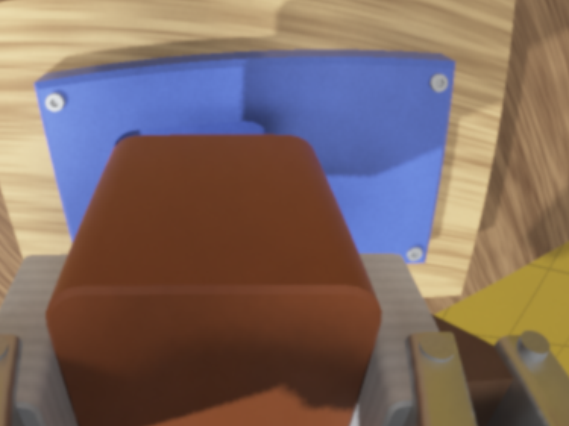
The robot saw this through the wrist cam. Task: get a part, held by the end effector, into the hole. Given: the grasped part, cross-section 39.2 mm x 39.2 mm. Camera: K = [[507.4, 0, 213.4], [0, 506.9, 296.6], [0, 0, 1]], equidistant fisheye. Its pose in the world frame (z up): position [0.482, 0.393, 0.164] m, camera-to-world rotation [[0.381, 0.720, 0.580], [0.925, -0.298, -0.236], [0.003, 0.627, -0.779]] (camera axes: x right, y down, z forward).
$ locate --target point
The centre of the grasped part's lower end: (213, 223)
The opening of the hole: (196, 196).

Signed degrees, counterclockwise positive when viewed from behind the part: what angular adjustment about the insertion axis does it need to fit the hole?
+4
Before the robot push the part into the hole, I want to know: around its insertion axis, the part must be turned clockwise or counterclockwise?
Counterclockwise
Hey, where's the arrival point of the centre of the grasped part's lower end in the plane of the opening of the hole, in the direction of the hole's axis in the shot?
(213, 158)
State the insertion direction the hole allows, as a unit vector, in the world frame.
[0.00, 0.00, -1.00]
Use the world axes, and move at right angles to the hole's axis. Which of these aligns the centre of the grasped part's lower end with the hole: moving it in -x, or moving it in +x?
+x
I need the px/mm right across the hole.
3.7
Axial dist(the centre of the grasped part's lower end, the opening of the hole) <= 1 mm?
No
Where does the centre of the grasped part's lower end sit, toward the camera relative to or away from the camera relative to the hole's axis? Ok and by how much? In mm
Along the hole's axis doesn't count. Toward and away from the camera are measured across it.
Toward, 11.3 mm
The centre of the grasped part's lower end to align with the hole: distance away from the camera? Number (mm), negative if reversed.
11.3
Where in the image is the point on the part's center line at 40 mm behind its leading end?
(213, 370)
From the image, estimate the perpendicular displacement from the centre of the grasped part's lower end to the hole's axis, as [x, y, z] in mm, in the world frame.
[8.5, -8.4, 0.0]
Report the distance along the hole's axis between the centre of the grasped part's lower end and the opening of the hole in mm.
33.5 mm
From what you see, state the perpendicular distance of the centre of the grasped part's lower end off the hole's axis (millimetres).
12.0 mm
